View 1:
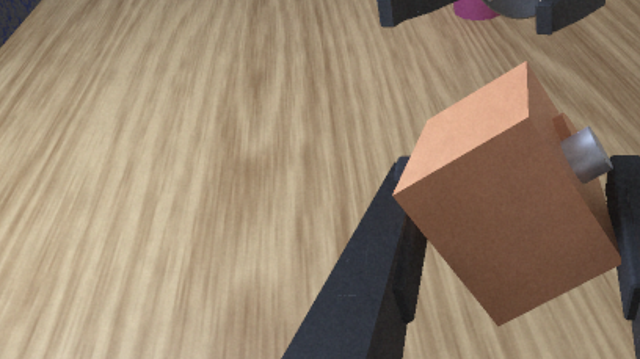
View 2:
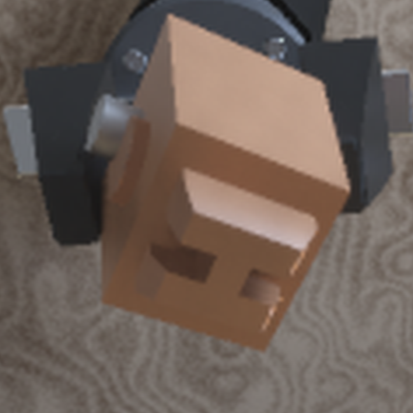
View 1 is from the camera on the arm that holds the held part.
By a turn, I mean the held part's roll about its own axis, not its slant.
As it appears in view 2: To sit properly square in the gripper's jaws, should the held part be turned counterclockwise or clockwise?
Counterclockwise

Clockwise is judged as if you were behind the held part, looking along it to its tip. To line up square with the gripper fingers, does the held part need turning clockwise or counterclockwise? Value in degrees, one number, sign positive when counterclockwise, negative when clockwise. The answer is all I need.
-31

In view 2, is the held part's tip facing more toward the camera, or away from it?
Toward

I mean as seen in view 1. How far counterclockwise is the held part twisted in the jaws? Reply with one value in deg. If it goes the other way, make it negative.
31

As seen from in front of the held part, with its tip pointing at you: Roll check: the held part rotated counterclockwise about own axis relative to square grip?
No
